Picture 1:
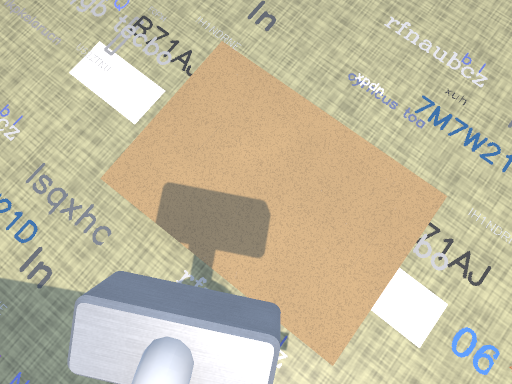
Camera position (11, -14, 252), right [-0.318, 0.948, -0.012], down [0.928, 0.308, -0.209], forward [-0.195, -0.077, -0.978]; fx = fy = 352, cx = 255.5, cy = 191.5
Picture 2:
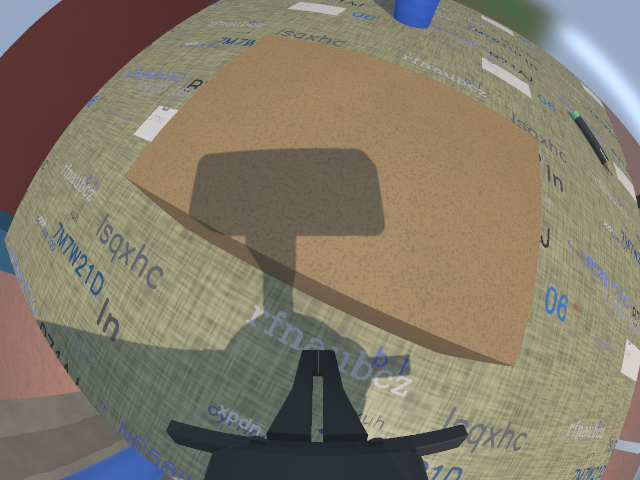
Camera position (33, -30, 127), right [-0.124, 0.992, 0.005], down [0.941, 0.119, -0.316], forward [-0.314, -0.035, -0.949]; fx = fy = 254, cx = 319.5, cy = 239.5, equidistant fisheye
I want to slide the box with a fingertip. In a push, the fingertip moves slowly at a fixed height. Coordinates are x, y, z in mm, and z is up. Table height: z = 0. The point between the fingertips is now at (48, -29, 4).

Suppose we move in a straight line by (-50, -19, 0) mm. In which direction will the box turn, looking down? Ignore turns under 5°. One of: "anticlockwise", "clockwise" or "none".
clockwise
